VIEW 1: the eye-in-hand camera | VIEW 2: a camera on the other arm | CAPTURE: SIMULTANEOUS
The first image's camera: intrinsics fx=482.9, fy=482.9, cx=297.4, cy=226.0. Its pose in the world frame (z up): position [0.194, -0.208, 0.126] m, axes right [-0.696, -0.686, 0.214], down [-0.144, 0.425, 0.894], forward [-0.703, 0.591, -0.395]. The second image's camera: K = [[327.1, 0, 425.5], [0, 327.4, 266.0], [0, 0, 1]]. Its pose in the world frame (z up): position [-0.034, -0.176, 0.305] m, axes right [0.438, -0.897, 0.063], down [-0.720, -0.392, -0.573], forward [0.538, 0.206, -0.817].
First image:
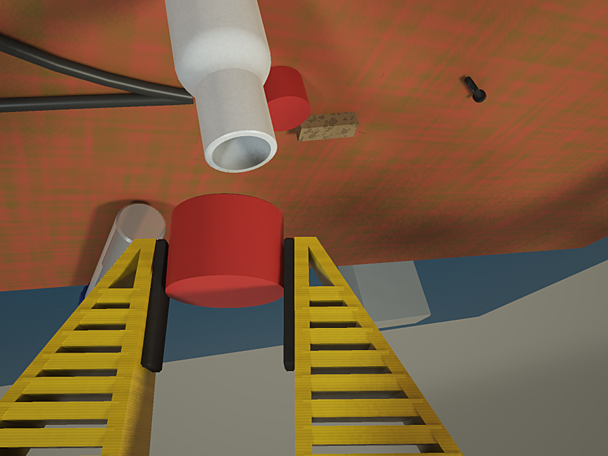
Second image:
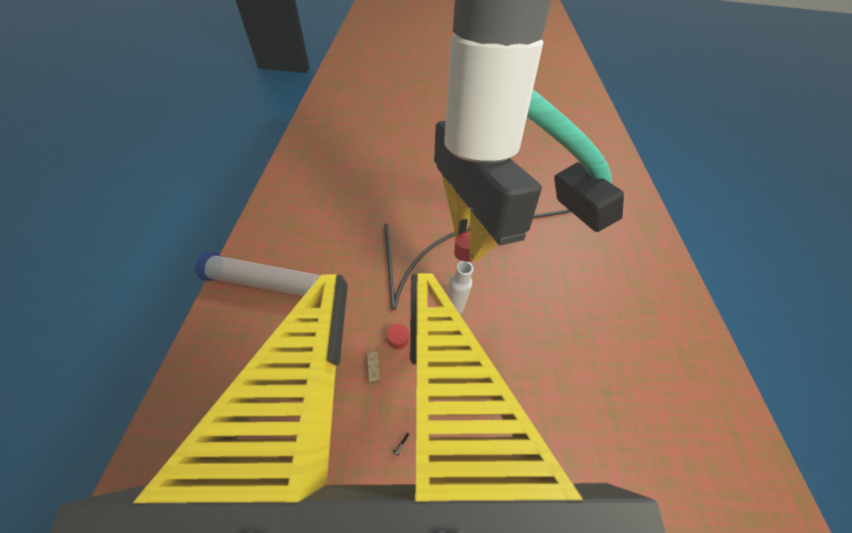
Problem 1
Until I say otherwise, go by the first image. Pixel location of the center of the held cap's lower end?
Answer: [228, 218]
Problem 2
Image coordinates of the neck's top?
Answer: [241, 153]
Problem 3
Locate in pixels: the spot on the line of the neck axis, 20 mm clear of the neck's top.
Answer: [259, 243]
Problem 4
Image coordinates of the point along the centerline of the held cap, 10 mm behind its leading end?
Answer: [226, 268]
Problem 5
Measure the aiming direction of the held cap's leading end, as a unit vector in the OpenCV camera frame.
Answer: [-0.03, -0.92, 0.40]
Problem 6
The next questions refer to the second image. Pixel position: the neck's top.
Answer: [465, 267]
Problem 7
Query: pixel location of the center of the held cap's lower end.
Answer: [466, 253]
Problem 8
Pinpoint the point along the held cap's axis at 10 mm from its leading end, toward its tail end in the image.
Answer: [467, 244]
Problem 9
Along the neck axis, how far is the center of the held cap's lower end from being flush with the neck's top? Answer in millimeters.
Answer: 13.9 mm
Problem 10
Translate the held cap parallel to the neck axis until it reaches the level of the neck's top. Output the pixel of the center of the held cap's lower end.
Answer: [463, 263]
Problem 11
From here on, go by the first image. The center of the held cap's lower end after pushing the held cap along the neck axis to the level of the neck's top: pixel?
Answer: [217, 156]
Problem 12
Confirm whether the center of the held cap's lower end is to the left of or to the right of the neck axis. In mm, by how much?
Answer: left, 4.9 mm
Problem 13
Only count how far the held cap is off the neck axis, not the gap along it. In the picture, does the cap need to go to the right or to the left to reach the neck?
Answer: It needs to go to the right.
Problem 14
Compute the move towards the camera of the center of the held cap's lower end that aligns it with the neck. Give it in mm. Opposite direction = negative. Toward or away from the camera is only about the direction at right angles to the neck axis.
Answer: -0.5
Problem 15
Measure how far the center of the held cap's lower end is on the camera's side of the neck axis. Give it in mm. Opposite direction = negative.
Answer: 0.5
